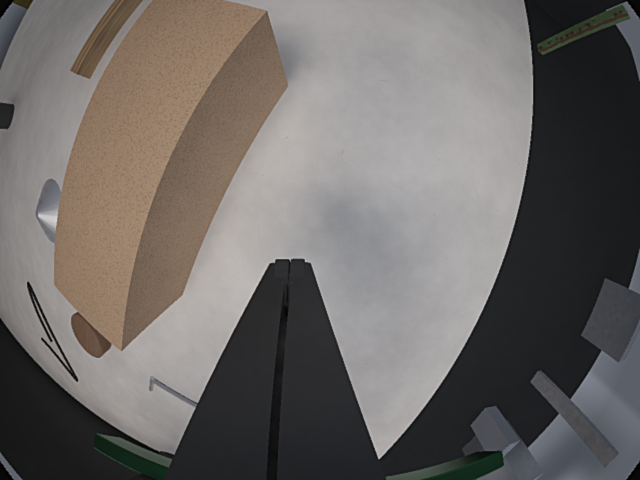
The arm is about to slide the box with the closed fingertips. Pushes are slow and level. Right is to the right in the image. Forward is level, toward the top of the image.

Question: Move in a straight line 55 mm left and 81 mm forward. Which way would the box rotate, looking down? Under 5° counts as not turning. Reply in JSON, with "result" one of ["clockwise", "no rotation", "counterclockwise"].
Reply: {"result": "counterclockwise"}

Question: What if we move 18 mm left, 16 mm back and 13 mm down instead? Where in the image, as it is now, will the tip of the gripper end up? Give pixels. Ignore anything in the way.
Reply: (257, 291)

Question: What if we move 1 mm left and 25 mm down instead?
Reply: (294, 252)

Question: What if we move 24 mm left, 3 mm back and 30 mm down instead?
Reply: (252, 253)

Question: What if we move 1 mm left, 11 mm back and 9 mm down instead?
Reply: (291, 285)

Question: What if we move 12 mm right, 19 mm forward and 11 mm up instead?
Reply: (322, 223)

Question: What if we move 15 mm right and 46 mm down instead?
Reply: (325, 242)

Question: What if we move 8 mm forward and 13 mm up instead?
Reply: (286, 258)
